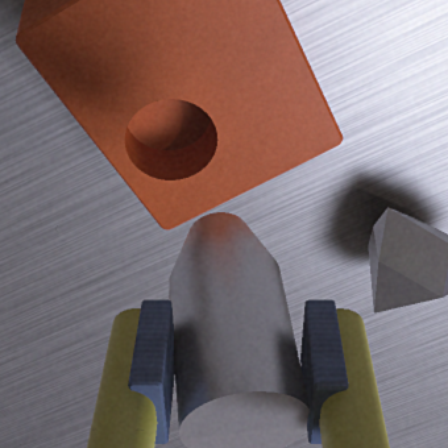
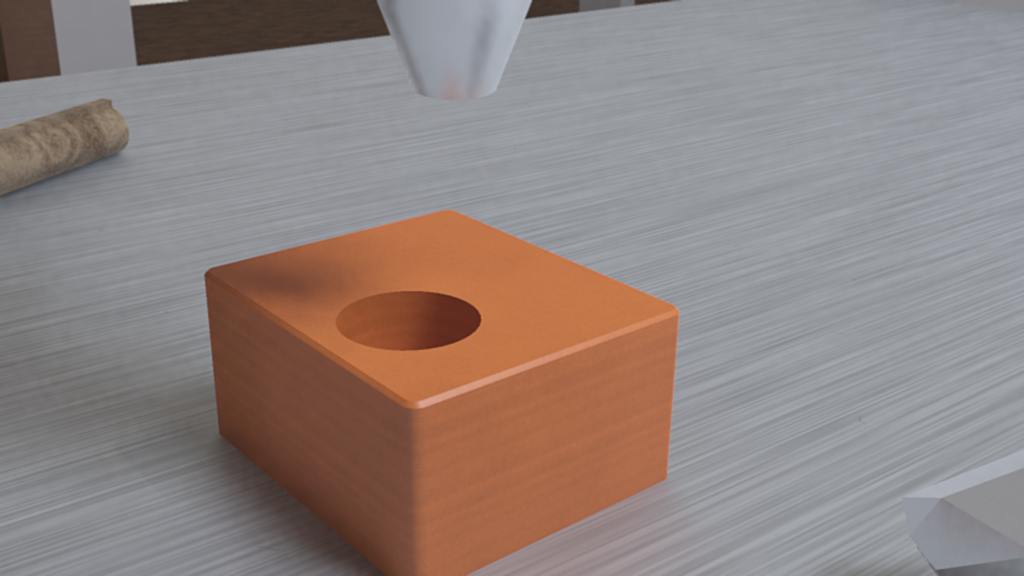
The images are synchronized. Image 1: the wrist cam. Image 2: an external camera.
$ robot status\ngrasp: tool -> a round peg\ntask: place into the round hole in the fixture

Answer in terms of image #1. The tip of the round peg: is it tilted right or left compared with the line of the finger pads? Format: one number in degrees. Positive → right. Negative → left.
-6.9

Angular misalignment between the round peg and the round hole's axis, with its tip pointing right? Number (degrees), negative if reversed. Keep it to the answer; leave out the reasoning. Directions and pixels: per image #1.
1.2

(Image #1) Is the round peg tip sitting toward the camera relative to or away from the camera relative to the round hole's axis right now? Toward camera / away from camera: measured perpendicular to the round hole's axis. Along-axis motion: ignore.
away

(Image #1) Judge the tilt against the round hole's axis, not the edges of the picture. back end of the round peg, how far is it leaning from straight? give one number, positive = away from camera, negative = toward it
+6.0°

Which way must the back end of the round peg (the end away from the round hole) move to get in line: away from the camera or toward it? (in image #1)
Toward it
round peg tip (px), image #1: (218, 234)
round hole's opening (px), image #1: (171, 141)
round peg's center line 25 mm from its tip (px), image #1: (229, 315)
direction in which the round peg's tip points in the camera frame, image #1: [-0.12, -0.76, 0.64]
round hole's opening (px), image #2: (408, 319)
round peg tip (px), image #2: (454, 85)
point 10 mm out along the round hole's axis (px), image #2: (407, 268)
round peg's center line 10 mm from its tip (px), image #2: (454, 27)
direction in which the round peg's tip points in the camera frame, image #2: [-0.02, 0.88, 0.48]
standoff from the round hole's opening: 4.3 cm
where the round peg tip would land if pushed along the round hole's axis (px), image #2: (455, 316)
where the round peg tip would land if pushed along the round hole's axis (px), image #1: (201, 140)
